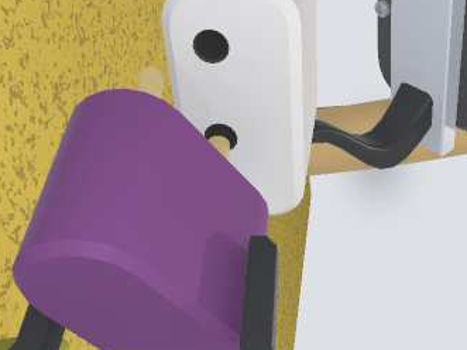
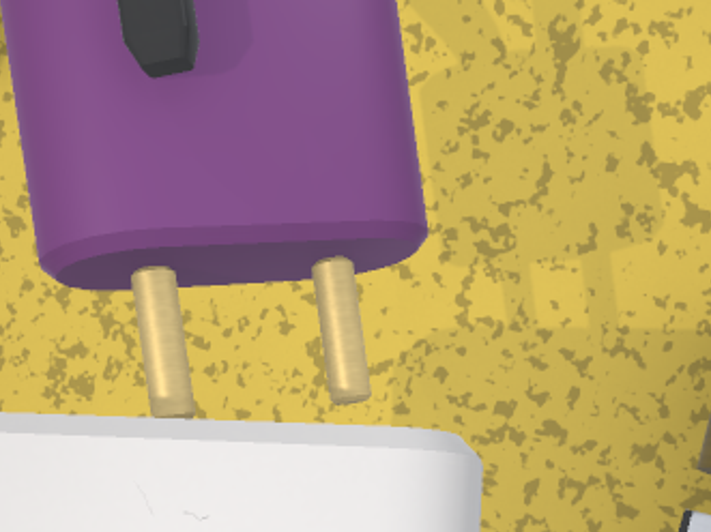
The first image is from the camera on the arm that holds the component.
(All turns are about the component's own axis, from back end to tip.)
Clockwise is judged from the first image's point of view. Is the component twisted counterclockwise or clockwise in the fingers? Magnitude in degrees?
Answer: Counterclockwise, 30°
